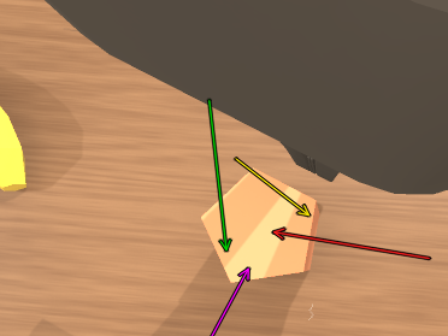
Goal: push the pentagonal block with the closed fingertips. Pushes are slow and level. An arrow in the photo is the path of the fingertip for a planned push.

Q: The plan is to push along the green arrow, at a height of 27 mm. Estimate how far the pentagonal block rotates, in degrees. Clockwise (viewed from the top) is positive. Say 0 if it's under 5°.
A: -38
